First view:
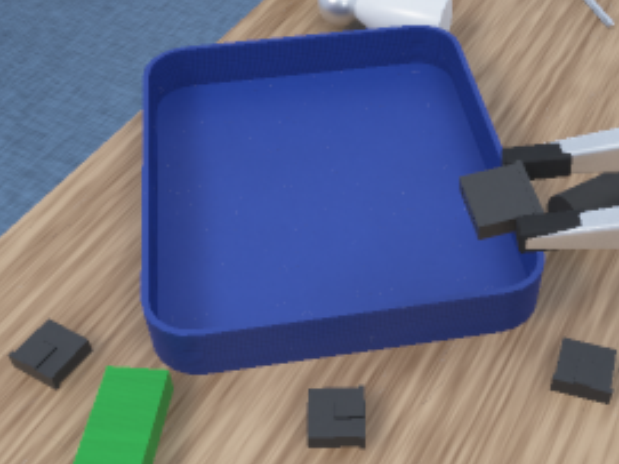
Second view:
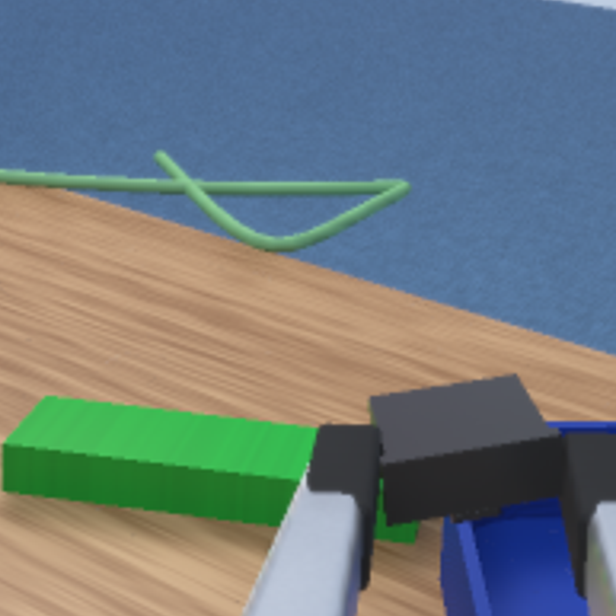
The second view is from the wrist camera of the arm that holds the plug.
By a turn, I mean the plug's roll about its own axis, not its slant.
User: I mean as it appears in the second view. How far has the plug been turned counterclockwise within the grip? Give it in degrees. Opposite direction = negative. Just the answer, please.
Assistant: 7
